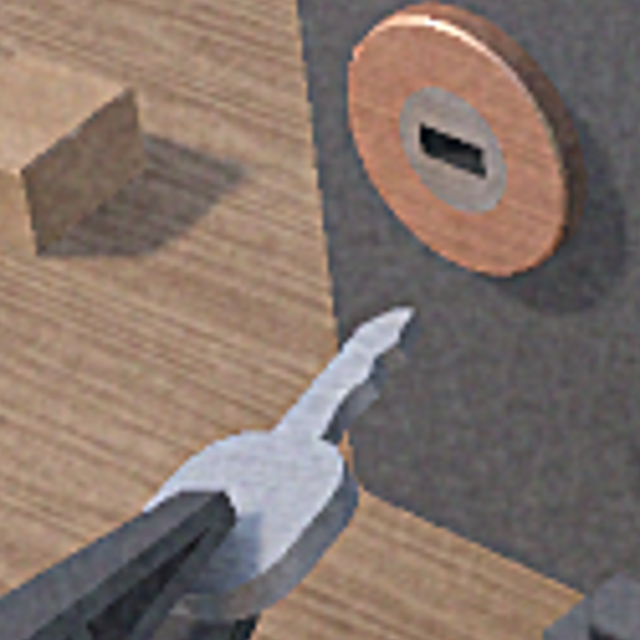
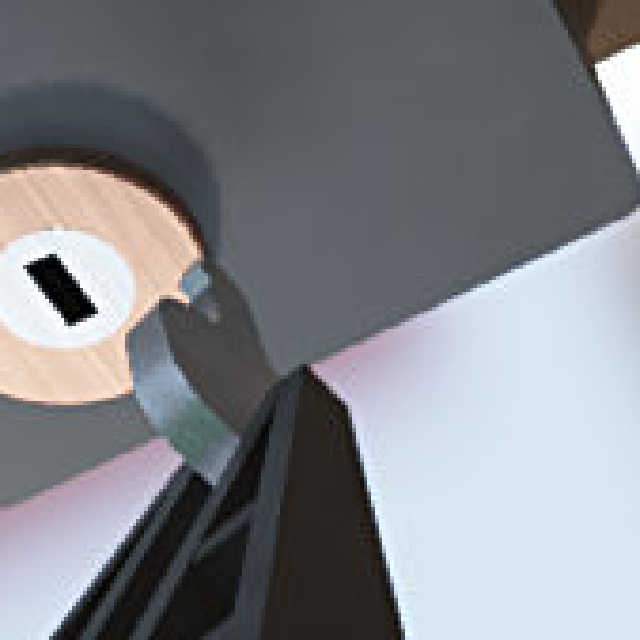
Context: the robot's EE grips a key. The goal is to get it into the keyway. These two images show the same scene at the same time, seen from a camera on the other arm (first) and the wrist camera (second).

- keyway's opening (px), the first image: (452, 150)
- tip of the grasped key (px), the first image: (410, 319)
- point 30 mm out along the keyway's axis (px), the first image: (242, 306)
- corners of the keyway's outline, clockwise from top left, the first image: (419, 122), (484, 148), (486, 179), (422, 153)
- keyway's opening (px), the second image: (62, 289)
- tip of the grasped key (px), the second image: (201, 270)
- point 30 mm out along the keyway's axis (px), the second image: (33, 499)
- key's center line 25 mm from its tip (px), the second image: (242, 401)
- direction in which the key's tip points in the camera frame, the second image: [-0.30, -0.37, 0.88]
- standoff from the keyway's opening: 8.0 mm
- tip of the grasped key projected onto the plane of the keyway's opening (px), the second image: (202, 223)
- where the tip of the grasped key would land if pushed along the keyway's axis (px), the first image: (462, 279)

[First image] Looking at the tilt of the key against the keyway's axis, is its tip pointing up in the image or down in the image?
up

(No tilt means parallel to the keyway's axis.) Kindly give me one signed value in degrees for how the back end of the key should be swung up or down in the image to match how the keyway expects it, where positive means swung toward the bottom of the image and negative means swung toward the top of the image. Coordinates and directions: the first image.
-10°

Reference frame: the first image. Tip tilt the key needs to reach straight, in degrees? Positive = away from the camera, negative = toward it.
+5°

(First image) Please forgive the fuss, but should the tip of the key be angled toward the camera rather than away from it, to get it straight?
No

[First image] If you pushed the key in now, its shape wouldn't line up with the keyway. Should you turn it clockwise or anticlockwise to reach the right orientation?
Turn it clockwise.

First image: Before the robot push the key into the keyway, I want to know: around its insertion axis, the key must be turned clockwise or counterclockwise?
Clockwise

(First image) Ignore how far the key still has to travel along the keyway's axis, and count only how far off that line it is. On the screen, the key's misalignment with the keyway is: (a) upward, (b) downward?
(b) downward

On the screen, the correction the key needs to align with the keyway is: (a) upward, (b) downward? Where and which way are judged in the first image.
(a) upward

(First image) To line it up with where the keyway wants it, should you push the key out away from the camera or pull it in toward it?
Pull in
